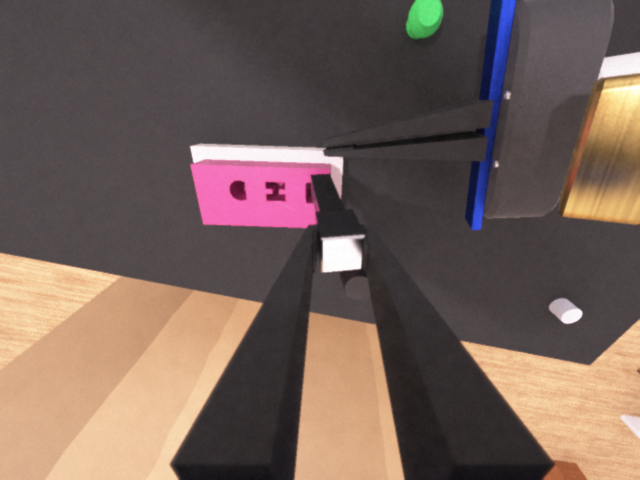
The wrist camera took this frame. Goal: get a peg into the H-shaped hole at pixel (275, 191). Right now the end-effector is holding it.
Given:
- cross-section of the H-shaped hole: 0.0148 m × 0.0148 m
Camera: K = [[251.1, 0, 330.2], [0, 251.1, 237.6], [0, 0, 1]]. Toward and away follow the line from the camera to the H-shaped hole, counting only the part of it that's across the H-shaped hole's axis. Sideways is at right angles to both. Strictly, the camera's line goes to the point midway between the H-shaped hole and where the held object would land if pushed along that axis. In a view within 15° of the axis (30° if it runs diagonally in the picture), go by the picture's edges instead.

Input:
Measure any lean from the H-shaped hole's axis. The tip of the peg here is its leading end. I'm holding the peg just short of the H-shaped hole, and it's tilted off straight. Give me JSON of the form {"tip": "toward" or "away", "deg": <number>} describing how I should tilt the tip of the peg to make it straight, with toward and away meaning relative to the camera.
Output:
{"tip": "away", "deg": 2}
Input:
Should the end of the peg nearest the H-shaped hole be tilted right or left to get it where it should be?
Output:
right
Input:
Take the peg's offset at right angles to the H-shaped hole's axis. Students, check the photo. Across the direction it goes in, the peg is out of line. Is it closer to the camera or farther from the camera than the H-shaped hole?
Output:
Closer
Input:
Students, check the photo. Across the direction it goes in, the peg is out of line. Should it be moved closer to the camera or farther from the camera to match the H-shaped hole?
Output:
Farther
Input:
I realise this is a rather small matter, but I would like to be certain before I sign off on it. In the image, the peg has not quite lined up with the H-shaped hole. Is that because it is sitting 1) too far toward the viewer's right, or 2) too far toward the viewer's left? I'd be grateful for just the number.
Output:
1
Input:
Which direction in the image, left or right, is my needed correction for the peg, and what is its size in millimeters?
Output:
Left, 27 mm
